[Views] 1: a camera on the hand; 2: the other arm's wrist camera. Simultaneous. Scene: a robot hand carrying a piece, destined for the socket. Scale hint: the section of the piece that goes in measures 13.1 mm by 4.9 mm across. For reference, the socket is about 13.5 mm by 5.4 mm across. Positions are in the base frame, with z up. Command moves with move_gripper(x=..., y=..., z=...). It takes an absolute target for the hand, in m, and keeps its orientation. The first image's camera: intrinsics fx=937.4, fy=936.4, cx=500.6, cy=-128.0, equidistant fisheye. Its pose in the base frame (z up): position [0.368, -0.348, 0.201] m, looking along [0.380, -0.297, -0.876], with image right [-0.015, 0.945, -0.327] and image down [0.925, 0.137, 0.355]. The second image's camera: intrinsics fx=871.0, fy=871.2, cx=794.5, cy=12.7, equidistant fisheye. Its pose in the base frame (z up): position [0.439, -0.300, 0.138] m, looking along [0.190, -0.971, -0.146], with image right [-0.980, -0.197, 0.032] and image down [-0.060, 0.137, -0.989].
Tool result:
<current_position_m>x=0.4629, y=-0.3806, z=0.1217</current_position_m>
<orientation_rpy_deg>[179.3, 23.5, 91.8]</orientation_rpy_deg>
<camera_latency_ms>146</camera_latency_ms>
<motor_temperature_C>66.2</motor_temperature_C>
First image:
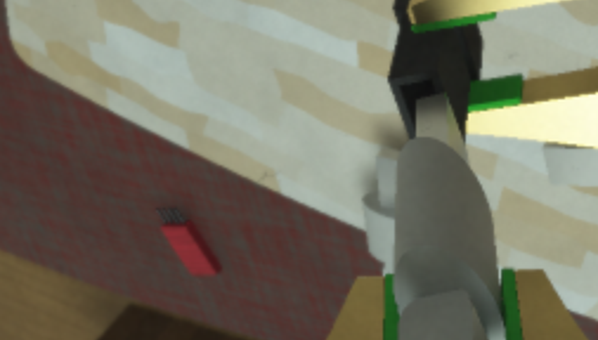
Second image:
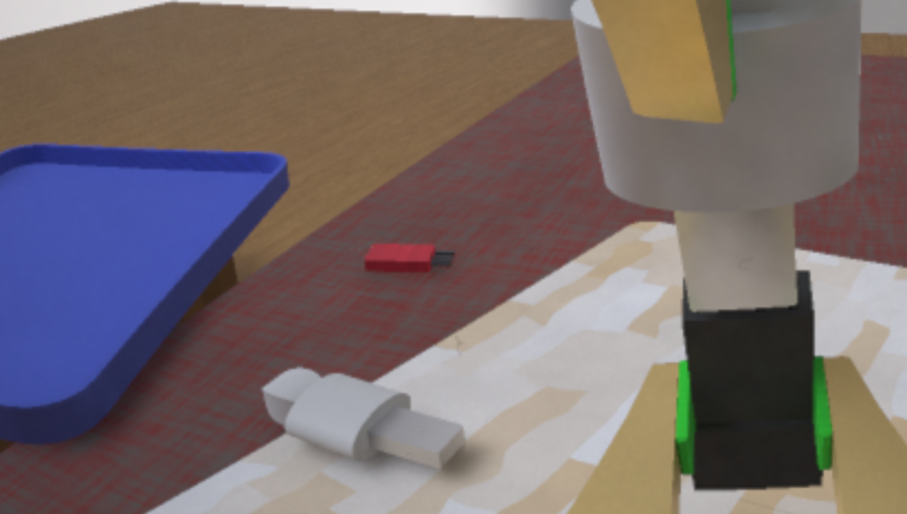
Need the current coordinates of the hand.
x=0.4629, y=-0.3806, z=0.1217
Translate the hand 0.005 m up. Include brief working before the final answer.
Now at x=0.4629, y=-0.3806, z=0.1217
Move by x=0.0000, y=0.0000, z=0.0050
x: 0.4629 + 0.0000 = 0.4629
y: -0.3806 + 0.0000 = -0.3806
z: 0.1217 + 0.0050 = 0.1267
So: move_gripper(x=0.4629, y=-0.3806, z=0.1267)
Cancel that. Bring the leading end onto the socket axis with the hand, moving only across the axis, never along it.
move_gripper(x=0.4632, y=-0.3833, z=0.1226)
